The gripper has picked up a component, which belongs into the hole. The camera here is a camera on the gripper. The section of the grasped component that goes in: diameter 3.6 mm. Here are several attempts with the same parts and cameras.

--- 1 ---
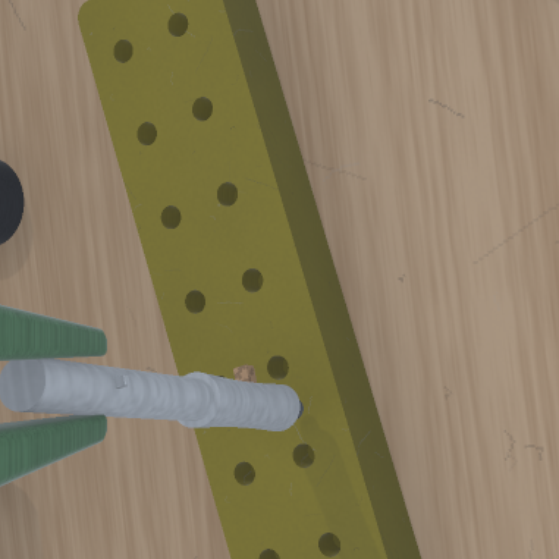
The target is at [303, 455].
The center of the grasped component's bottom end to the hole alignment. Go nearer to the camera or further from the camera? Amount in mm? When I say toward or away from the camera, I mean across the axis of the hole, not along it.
2.3 mm further
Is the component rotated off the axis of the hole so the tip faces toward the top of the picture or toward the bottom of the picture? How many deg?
9° down
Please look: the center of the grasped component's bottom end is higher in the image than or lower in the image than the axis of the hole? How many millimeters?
7.9 mm higher
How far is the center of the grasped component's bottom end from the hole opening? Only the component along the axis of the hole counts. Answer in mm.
2.9 mm

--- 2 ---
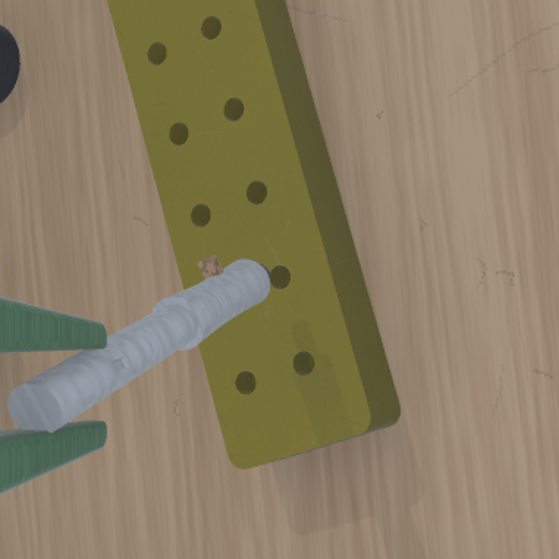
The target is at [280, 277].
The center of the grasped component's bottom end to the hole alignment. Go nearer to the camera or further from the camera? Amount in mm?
1.0 mm further
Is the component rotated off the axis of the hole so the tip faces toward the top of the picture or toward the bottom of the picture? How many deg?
17° up
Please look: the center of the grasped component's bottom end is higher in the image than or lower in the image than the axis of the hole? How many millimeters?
0.1 mm higher
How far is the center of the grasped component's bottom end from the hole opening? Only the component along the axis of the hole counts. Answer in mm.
7.4 mm

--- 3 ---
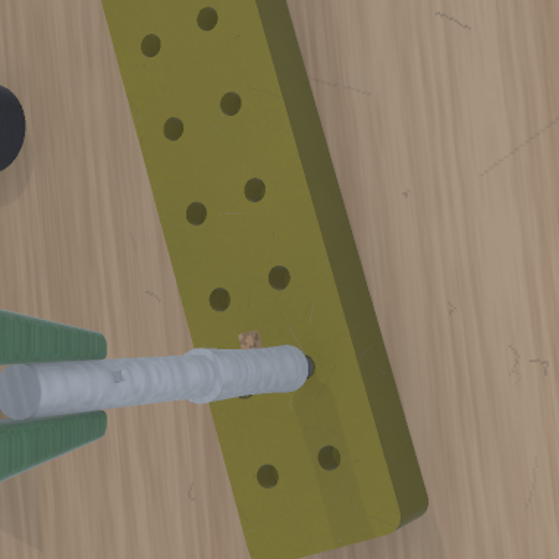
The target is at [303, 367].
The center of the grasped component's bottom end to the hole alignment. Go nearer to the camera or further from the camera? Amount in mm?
0.0 mm
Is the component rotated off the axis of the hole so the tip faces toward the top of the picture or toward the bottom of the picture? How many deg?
0°
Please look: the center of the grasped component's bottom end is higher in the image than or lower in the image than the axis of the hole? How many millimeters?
0.0 mm
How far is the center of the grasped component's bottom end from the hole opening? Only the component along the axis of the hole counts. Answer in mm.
0.2 mm

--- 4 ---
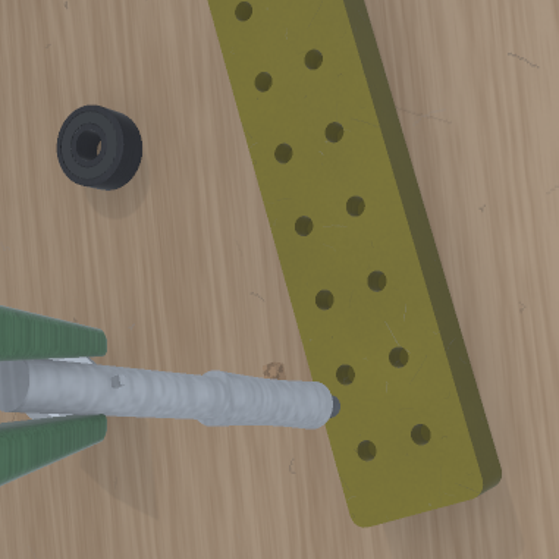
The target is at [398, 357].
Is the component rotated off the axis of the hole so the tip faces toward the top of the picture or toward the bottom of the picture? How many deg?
8° down
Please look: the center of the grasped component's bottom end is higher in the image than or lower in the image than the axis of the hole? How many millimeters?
7.1 mm lower
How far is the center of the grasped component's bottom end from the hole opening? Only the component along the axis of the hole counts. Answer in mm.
27.5 mm

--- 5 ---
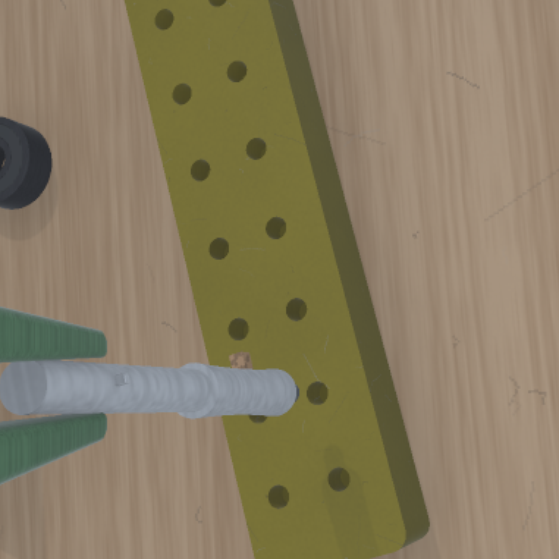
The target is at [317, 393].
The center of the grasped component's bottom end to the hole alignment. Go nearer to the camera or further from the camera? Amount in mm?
0.2 mm nearer
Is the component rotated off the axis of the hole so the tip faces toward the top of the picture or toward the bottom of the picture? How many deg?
1° down
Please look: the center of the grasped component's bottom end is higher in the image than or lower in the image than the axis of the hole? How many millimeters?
0.1 mm higher
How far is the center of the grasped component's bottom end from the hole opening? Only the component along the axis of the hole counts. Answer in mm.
9.3 mm

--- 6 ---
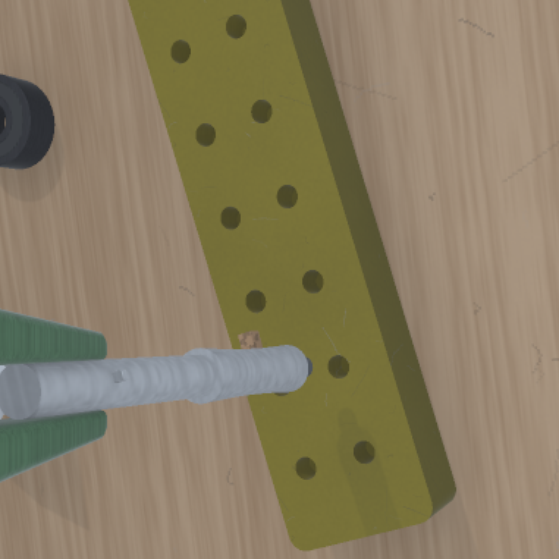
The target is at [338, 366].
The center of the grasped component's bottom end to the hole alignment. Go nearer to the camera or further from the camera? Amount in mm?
1.6 mm nearer
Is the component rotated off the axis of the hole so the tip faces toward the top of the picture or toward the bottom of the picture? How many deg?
4° down
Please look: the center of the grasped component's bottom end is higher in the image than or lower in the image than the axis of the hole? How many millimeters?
1.4 mm higher
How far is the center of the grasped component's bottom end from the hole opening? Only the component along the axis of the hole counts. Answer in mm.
8.7 mm

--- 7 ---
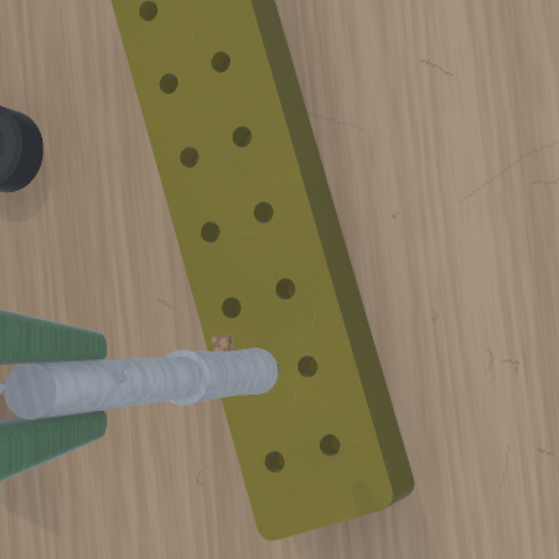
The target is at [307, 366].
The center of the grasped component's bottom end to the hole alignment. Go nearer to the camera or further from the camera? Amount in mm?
3.1 mm further
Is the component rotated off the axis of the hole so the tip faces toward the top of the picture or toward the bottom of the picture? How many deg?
0°
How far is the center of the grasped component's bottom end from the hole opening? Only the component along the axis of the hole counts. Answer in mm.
20.1 mm
